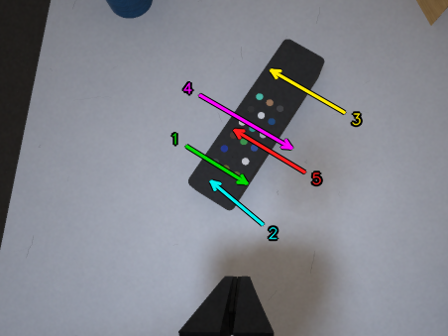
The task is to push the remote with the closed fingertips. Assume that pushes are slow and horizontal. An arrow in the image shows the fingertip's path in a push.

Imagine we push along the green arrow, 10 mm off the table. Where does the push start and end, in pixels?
From (186, 146) to (246, 183)

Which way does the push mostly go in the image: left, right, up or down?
right

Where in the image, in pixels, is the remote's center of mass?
(258, 123)

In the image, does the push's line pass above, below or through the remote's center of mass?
Below it

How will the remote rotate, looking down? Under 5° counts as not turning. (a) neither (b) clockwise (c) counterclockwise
c
